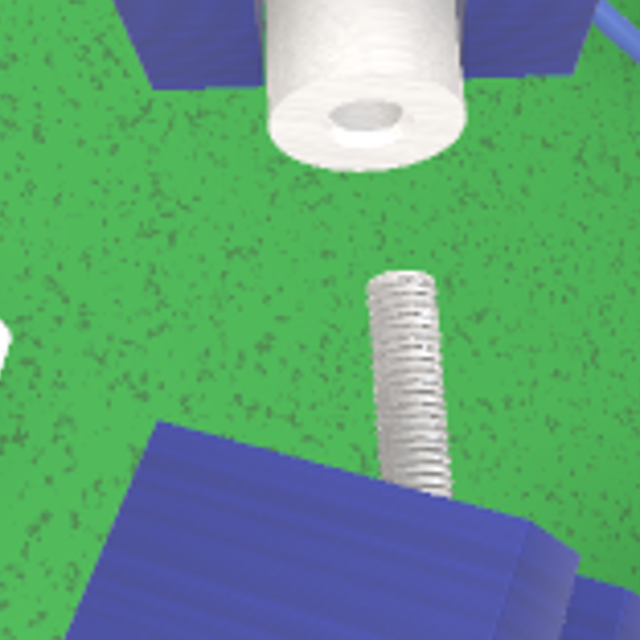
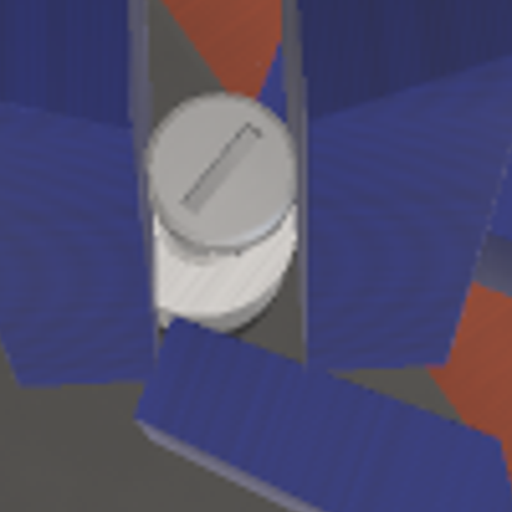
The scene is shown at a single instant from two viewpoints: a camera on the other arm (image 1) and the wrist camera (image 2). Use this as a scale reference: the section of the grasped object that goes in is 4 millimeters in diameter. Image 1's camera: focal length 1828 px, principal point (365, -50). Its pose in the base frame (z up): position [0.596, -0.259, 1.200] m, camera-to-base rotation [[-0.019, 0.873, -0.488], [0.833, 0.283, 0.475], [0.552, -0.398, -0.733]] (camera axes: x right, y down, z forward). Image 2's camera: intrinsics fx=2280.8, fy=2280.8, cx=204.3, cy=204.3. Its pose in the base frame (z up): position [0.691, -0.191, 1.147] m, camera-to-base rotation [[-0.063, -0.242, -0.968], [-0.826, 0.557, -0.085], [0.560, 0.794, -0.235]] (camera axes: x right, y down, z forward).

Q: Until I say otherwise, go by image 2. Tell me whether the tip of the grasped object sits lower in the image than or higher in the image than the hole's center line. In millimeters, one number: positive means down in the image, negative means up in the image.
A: 2.0
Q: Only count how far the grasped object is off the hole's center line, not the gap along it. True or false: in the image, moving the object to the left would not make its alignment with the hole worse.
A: True
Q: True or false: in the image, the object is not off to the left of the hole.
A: True
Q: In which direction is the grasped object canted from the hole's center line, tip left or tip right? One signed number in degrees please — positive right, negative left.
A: 1
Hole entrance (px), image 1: (367, 124)
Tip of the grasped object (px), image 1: (401, 283)
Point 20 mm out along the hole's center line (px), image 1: (385, 439)
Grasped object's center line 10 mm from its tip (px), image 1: (414, 455)
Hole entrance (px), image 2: (201, 220)
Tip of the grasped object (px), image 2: (224, 227)
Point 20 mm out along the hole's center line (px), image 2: (203, 170)
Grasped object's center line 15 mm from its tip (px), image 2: (222, 188)
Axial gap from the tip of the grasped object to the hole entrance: 11.6 mm
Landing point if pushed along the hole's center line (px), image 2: (222, 251)
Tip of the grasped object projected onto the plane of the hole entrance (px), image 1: (389, 107)
